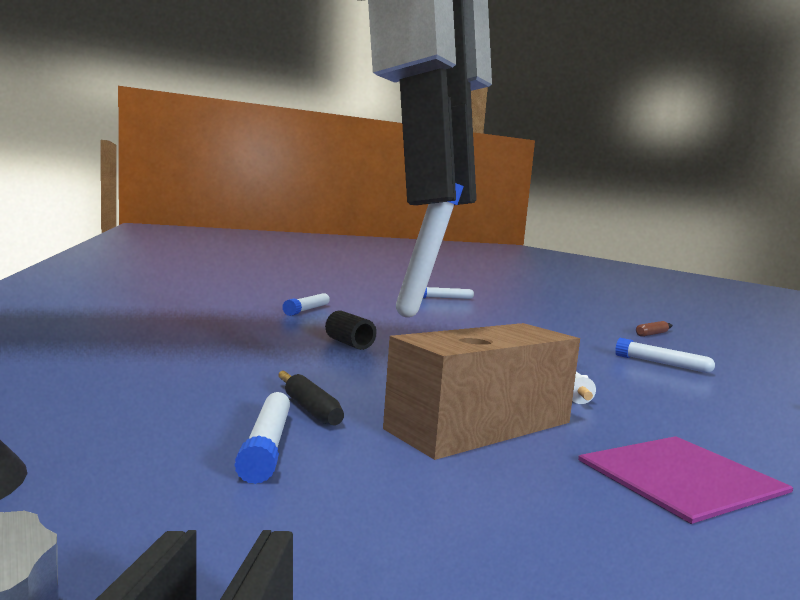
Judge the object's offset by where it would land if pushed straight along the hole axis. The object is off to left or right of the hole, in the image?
Left
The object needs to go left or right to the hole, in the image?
Right
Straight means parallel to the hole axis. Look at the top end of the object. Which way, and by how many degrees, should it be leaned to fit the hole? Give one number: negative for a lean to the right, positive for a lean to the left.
+14°
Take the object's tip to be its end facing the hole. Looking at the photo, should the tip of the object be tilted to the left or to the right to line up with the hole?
To the right.
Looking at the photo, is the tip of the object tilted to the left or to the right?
To the left.
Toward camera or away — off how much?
14 mm away from the camera.
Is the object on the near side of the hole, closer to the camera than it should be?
No
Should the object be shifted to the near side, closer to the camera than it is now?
Yes
